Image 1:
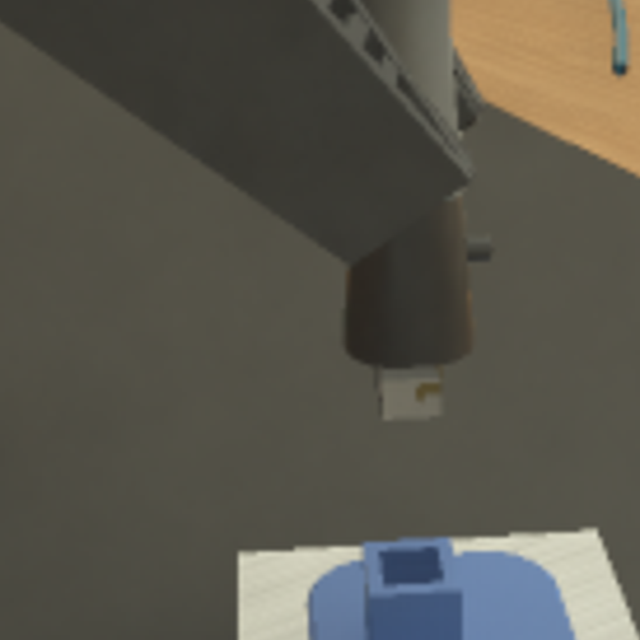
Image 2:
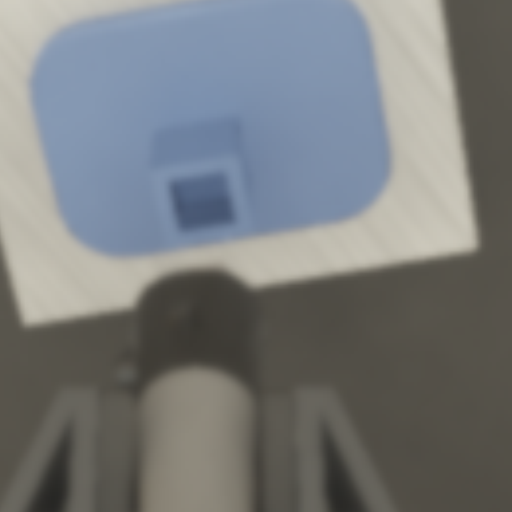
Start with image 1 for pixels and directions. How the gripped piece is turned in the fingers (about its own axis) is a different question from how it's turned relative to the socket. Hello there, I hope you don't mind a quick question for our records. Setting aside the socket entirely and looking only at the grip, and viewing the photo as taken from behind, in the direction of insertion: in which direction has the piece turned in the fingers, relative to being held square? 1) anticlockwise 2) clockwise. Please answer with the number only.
1
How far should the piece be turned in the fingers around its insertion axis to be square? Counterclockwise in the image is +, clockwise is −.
-11°
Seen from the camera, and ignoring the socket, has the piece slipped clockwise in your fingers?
No
